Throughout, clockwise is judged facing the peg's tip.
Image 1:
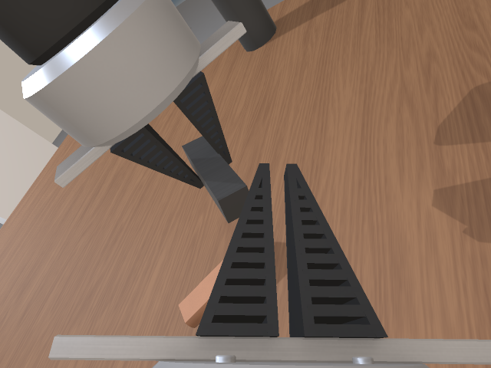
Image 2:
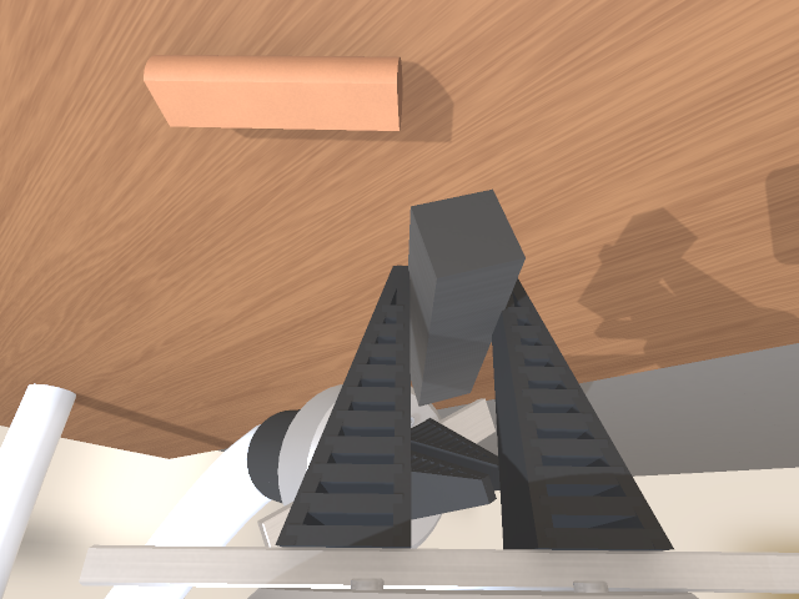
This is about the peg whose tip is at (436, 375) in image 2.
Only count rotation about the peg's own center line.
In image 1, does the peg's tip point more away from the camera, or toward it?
toward
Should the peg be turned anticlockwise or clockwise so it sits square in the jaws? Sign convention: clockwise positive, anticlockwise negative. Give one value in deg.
-16
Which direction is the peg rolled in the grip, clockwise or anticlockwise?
clockwise
